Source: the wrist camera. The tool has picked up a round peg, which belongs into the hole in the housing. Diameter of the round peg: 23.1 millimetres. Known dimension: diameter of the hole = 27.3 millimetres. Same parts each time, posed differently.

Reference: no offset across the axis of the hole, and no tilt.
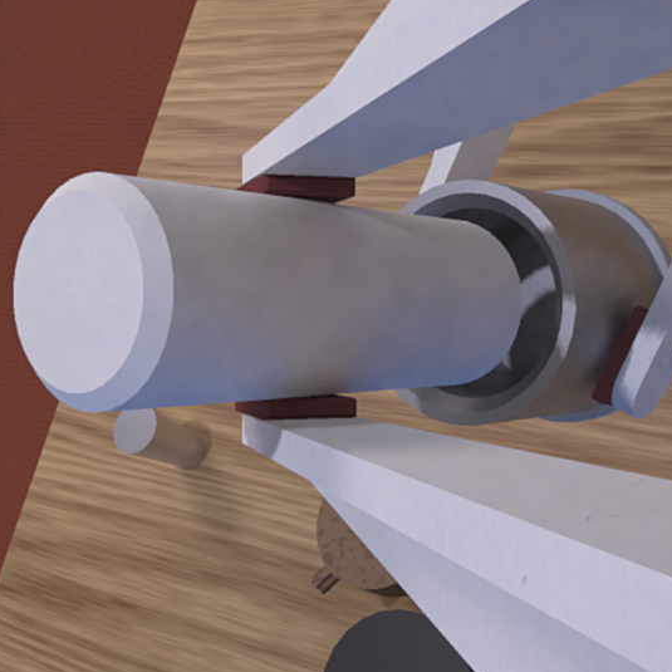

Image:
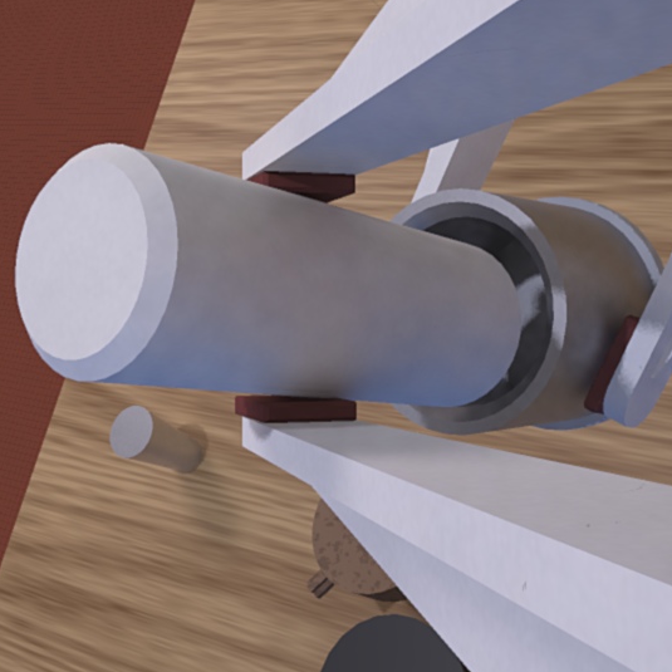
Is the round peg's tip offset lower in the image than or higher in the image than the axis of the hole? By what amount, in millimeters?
2 mm lower
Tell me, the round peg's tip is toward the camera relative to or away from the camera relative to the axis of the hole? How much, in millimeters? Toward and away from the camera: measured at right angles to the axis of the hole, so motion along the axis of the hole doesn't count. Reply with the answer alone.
1 mm toward
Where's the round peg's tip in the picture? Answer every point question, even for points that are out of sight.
x=454, y=325
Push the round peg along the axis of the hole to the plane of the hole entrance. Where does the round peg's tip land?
x=458, y=325

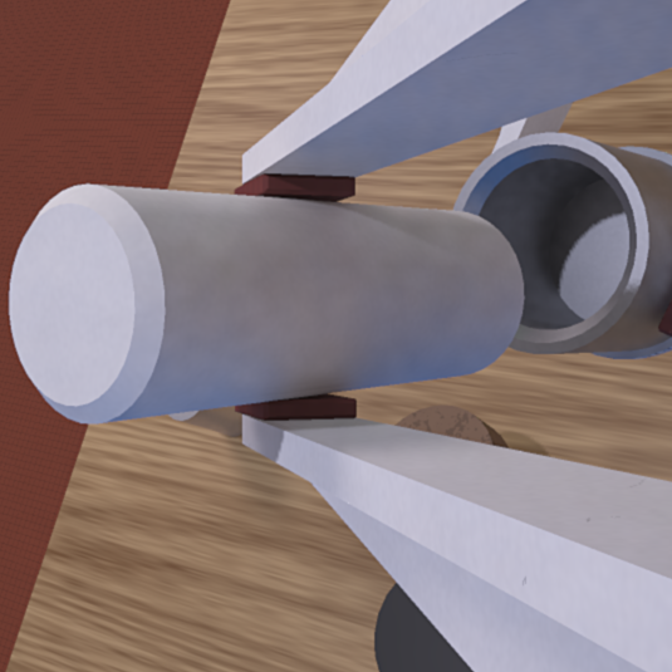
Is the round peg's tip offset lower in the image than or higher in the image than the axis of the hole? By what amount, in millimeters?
8 mm lower
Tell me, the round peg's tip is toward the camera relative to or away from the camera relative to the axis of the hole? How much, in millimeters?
1 mm toward
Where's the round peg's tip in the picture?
x=458, y=293
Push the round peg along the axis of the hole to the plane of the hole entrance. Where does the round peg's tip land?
x=541, y=296

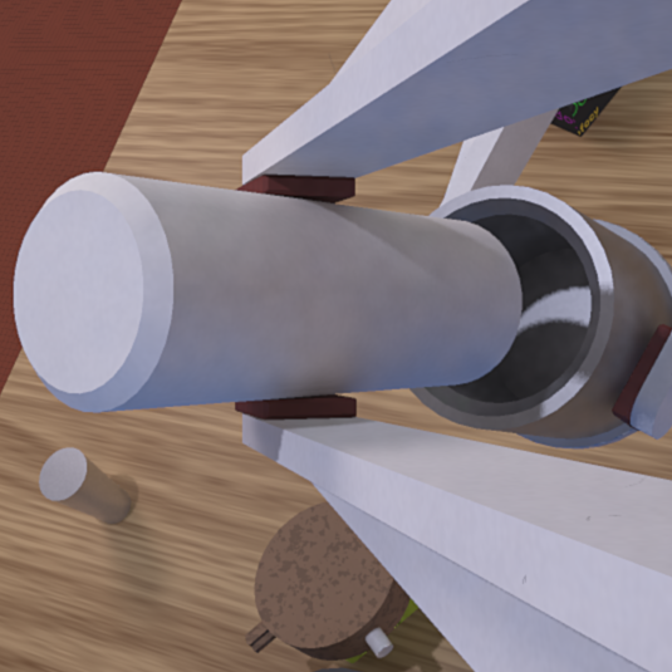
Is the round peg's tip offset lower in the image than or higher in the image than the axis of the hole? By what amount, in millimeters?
1 mm lower
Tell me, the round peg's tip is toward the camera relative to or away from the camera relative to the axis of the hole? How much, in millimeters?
4 mm away
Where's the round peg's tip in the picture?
x=455, y=302
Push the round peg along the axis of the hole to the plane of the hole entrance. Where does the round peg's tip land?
x=466, y=306

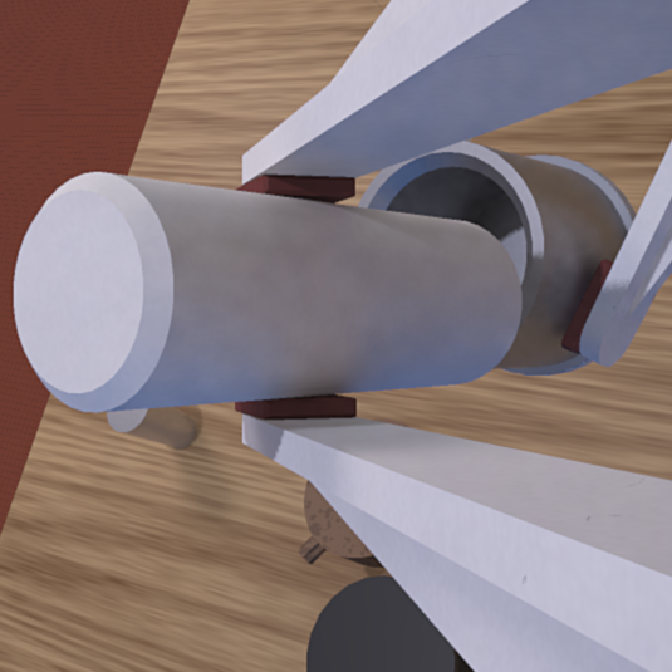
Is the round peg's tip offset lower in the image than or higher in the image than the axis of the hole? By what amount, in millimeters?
7 mm lower
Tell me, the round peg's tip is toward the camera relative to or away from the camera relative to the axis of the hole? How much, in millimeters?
8 mm toward
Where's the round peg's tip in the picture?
x=455, y=302
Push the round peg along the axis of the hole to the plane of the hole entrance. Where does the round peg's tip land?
x=484, y=303

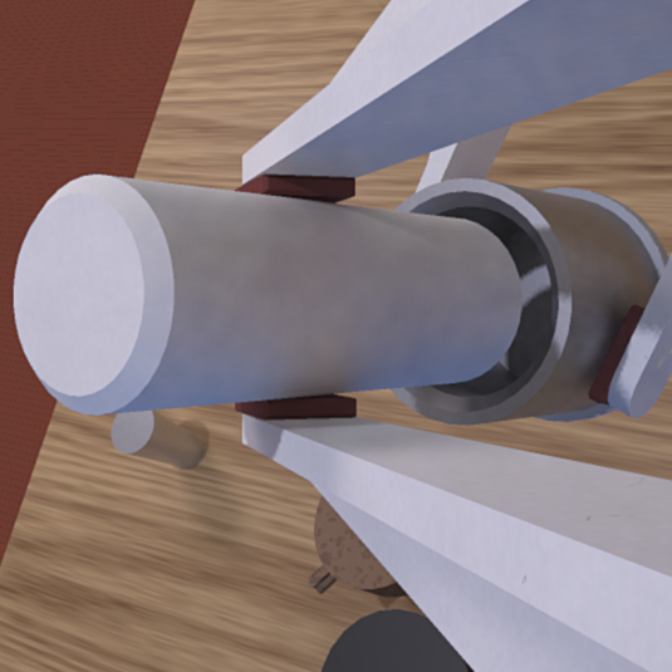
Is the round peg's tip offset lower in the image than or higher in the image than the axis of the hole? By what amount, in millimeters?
0 mm
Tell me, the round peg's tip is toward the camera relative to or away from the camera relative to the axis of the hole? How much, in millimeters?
0 mm
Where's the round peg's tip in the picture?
x=455, y=300
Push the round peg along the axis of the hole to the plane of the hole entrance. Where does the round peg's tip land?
x=458, y=300

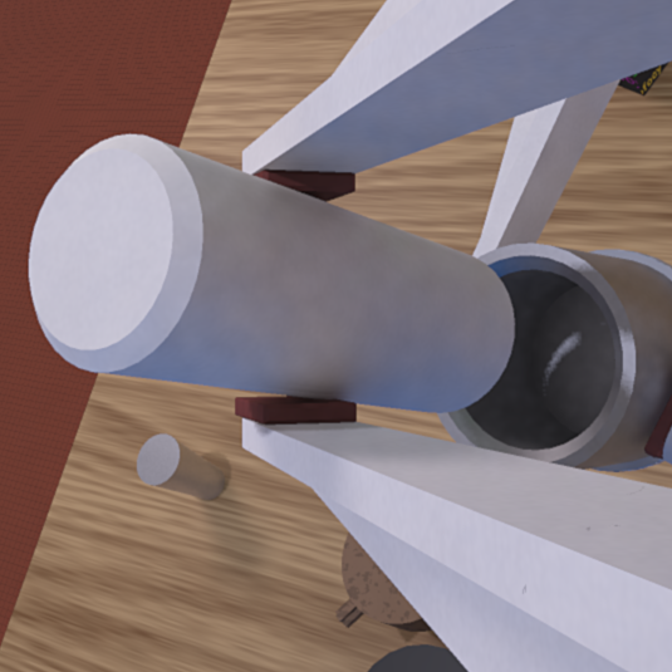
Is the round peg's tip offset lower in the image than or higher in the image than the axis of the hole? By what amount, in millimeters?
4 mm higher
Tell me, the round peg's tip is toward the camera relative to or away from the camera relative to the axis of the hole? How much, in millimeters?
4 mm away
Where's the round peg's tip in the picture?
x=445, y=332
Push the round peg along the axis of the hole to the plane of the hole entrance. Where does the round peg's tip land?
x=498, y=334

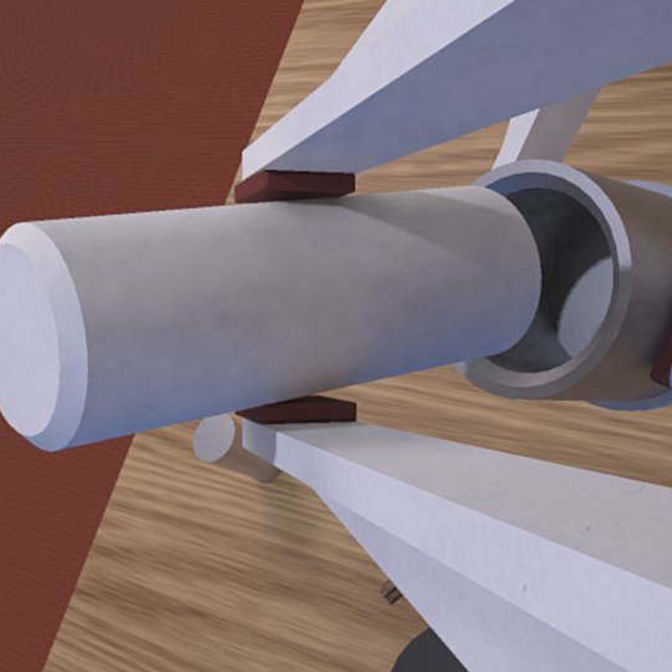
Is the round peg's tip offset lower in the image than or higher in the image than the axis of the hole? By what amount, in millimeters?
0 mm
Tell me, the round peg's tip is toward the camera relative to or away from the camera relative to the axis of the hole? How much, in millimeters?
2 mm toward
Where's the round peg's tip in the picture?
x=483, y=269
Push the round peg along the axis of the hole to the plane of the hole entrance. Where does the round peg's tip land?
x=534, y=278
